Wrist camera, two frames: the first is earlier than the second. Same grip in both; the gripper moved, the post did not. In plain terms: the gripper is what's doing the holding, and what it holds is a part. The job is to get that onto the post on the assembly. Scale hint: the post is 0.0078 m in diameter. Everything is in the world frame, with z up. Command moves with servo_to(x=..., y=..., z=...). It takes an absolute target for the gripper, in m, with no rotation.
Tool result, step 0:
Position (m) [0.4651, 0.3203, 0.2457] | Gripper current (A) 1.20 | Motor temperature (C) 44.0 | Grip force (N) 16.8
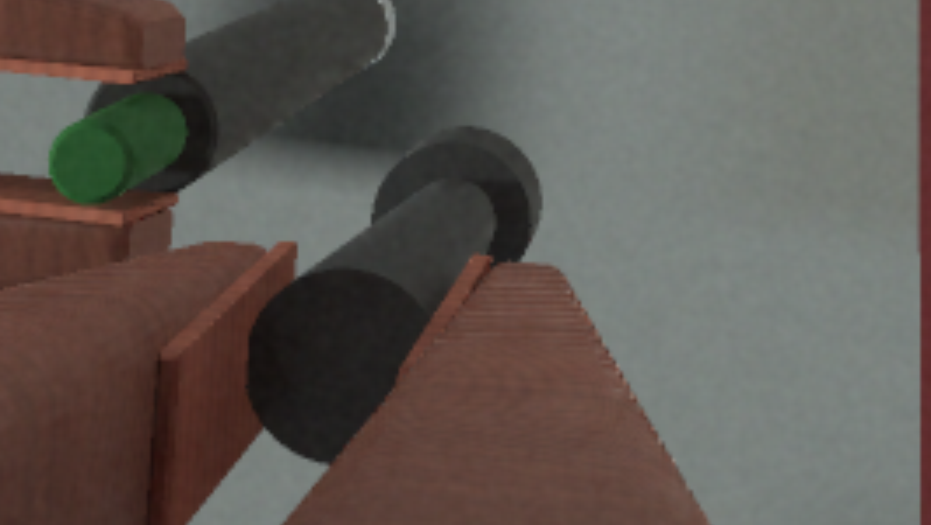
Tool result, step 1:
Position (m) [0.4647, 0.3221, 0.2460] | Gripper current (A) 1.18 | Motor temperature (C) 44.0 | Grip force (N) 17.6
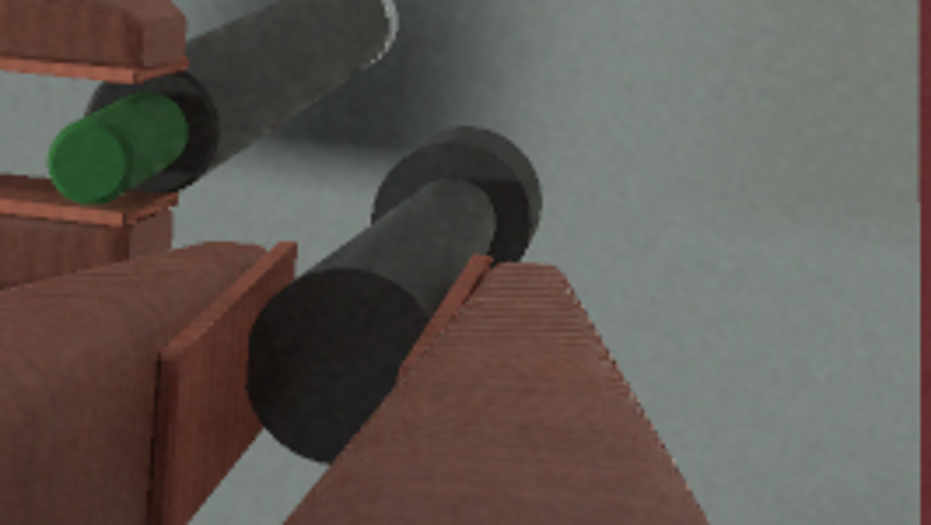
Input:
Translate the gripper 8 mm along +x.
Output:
servo_to(x=0.4727, y=0.3221, z=0.2460)
